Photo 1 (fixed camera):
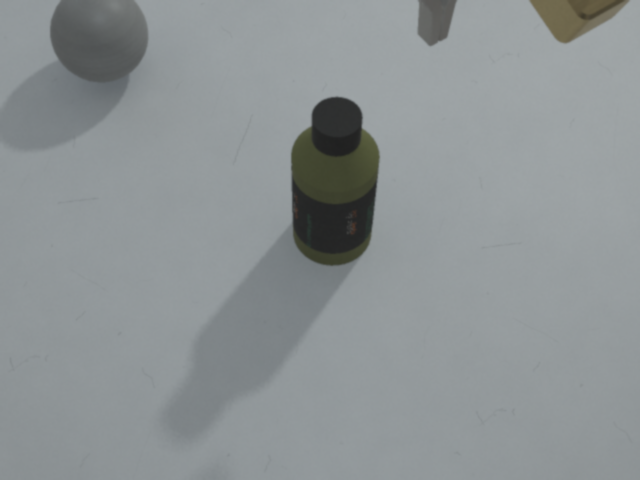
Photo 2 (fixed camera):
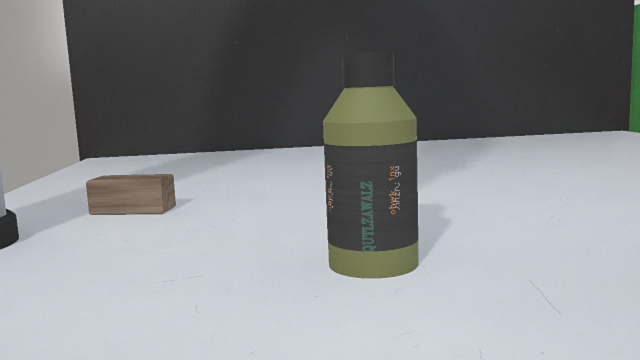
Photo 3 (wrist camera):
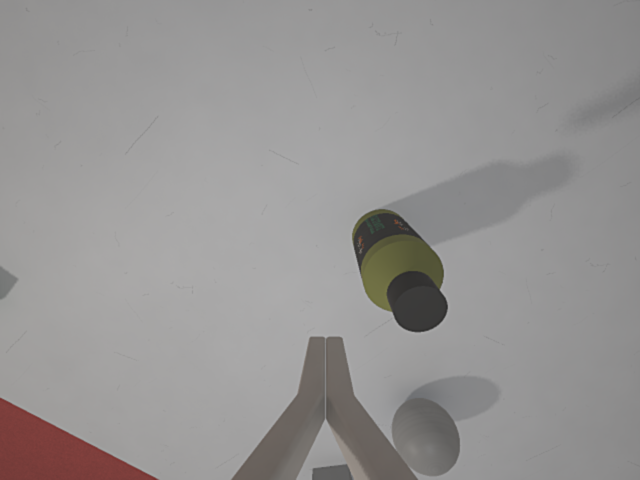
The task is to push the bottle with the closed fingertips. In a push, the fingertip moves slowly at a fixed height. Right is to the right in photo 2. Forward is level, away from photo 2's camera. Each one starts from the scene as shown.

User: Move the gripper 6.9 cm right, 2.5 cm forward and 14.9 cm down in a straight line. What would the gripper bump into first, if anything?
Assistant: The bottle

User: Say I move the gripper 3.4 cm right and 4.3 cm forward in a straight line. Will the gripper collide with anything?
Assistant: No.
